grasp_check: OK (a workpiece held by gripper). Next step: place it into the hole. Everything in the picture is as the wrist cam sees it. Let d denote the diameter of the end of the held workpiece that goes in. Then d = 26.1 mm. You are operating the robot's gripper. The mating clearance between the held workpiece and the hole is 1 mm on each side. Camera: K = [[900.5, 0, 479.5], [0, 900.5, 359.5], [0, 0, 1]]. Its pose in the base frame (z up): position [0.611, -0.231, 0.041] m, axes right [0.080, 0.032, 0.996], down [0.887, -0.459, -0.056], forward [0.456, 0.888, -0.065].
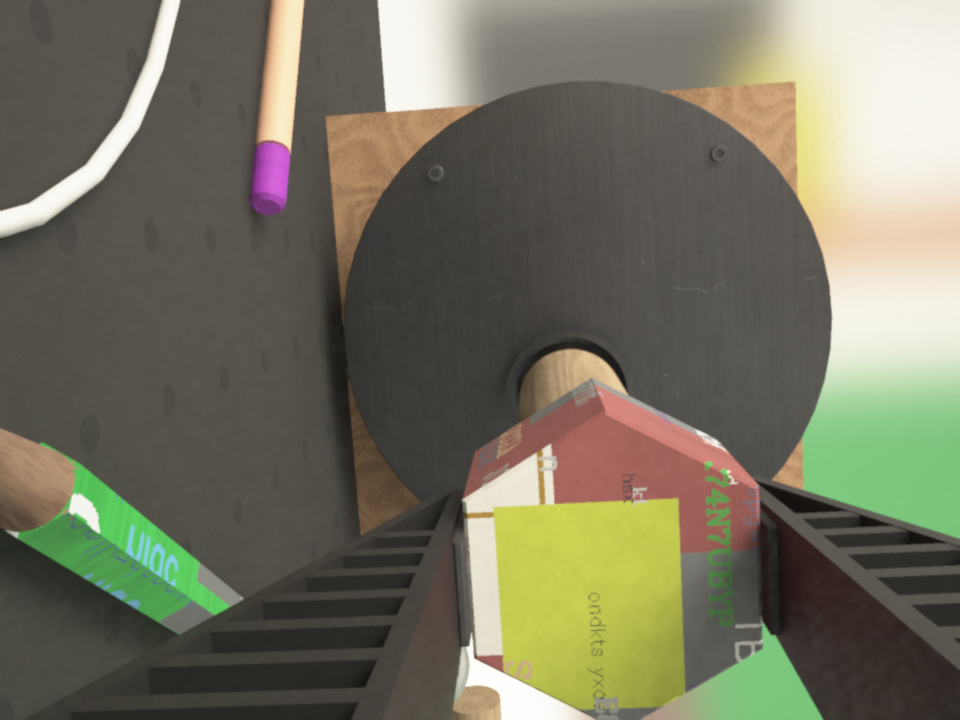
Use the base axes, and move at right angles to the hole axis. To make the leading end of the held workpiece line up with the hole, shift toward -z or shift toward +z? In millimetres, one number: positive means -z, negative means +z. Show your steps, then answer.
Move to the right ≈ -0.1 mm, along [0.06, -0.02, 1.00]
Move toward the bottom of the picture ≈ -0.2 mm, along [0.94, -0.34, -0.06]
z: -0.1 × 1.0 + -0.2 × -0.06 = -0.1 mm
So: 0.1

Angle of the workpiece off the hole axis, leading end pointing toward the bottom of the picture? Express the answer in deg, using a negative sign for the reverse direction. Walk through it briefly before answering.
Leading end at [570, 400]
50 mm back along its center line: [581, 445]
If it were straight, that would be at [581, 443]
The difference has a component of 1.4 px toward the bottom of the picture
At about 4.9 px/mm, that's 1.4 / 4.9 = 0.3 mm
Its back end leans asin(0.3 / 50) = 0° that way
So: 0

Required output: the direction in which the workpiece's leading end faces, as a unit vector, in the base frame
[0.33, 0.94, 0.00]

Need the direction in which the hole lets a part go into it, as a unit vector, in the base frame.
[0.34, 0.94, 0.00]

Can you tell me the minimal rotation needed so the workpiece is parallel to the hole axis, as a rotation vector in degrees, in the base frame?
[0, 0, 0]

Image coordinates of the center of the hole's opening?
[569, 395]

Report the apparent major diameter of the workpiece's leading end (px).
103 px

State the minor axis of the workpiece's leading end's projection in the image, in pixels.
100 px

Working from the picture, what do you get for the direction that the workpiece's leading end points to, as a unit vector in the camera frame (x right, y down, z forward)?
[0.06, -0.14, 0.99]

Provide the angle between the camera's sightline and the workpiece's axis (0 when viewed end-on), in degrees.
11°

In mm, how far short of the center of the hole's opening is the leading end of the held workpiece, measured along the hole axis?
Hard to tell when looking along the axis: probably 0 to 25 mm. A side view would help.

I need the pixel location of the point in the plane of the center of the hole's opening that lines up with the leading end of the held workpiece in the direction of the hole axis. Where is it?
[569, 395]
